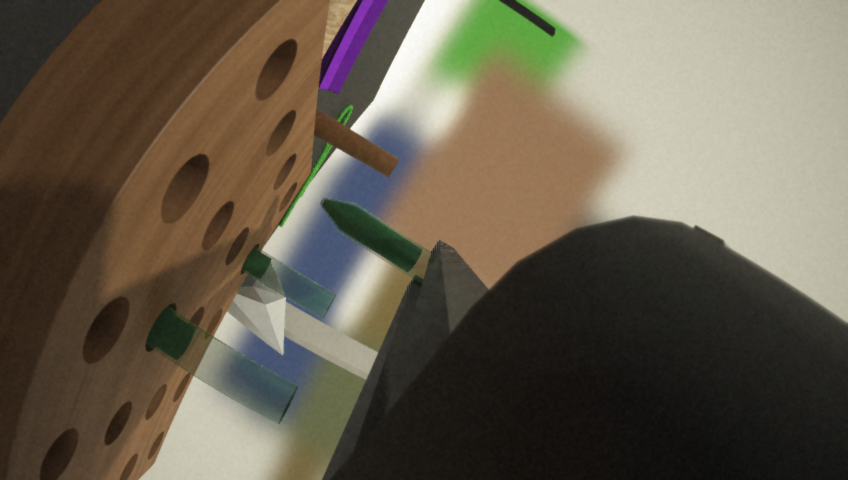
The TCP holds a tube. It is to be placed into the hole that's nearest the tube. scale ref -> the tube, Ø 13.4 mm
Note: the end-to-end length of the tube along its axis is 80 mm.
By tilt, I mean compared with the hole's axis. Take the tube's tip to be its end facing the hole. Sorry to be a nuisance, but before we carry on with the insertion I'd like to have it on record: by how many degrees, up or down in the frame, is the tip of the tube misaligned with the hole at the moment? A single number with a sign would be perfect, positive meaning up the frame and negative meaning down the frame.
+2.4°
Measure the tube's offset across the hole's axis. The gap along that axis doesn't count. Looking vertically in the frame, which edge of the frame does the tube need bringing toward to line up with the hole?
The top edge
